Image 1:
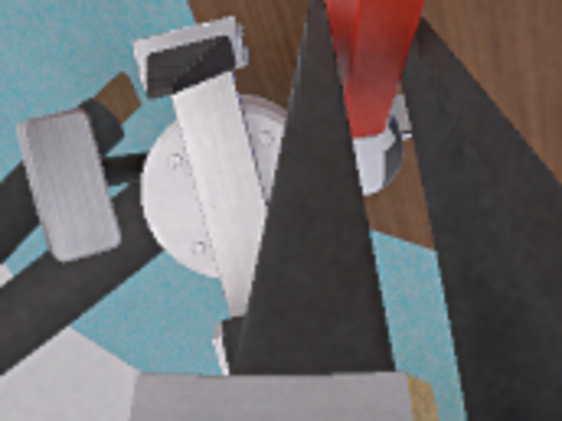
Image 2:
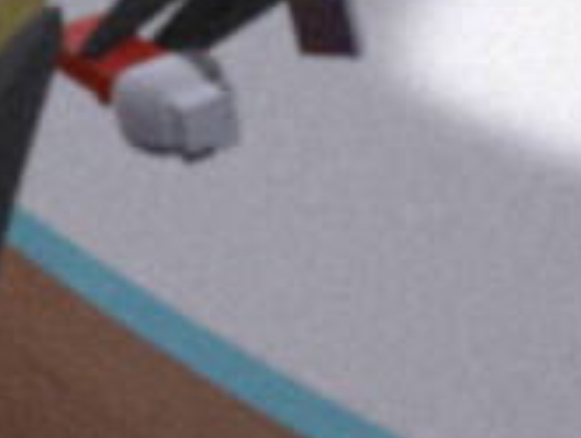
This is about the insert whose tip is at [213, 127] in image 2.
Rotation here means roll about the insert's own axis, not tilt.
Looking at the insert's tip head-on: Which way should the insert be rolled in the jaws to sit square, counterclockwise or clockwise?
counterclockwise
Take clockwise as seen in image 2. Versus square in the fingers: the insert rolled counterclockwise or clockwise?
clockwise
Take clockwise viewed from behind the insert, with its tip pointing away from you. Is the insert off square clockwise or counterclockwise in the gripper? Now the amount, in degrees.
10° counterclockwise
